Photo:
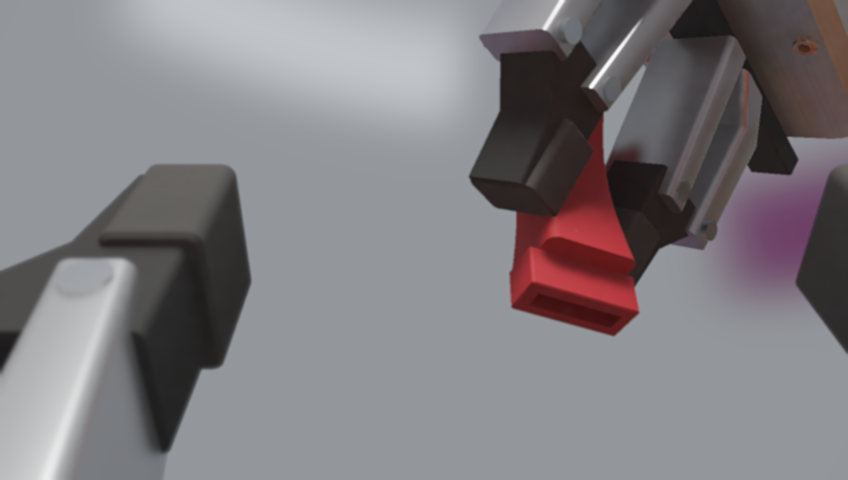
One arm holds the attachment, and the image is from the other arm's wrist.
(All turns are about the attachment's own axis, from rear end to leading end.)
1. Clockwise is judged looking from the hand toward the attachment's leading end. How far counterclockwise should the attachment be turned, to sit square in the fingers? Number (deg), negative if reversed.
31

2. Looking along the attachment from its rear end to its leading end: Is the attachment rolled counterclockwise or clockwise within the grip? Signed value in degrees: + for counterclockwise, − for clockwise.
-31

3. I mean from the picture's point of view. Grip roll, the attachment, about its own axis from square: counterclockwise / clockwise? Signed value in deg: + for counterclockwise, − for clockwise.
31
